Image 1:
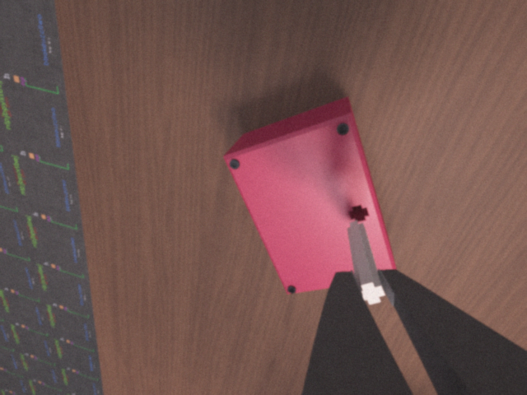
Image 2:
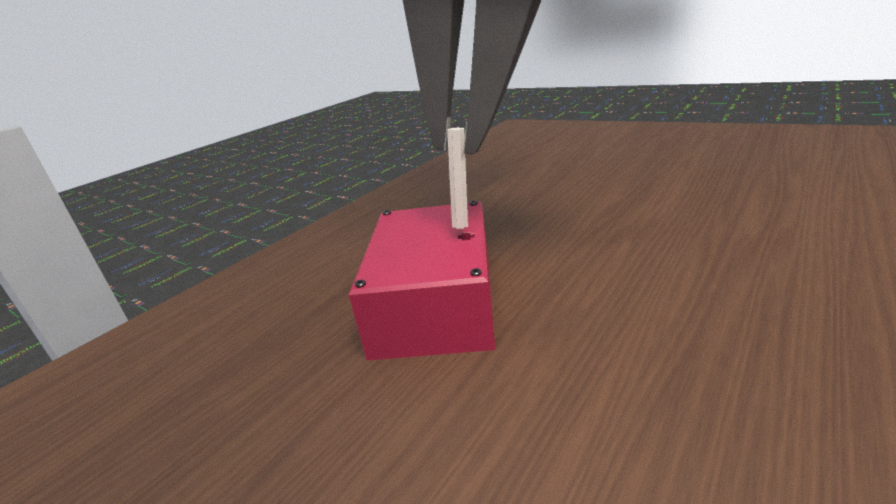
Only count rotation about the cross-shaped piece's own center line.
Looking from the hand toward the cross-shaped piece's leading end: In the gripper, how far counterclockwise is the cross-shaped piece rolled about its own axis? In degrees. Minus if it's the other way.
21

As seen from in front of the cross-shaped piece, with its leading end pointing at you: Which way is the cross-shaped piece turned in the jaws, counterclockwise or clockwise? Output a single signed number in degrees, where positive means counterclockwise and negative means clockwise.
-21
